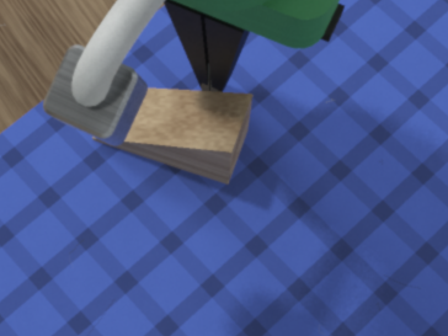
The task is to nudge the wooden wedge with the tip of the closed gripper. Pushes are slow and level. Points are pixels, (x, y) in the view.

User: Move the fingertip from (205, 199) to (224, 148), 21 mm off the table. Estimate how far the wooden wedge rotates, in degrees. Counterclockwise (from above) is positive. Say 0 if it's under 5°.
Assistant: 25
